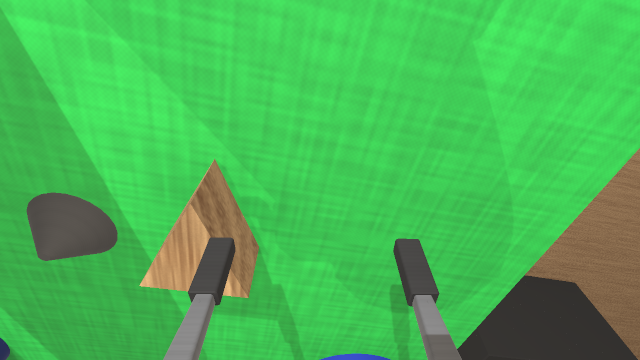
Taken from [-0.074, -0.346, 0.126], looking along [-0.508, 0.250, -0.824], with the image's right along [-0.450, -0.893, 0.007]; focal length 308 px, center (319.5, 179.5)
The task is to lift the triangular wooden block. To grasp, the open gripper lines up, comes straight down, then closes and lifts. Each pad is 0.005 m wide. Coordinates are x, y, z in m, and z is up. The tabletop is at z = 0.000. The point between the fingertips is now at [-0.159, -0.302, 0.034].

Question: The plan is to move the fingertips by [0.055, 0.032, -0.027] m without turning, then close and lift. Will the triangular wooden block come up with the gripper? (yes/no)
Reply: no

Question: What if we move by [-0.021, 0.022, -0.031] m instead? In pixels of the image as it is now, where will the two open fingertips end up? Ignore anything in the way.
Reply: [237, 239] and [357, 240]

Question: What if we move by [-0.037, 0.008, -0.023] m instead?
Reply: [272, 260] and [393, 260]

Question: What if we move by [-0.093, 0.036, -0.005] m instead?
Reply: [276, 352] and [385, 352]
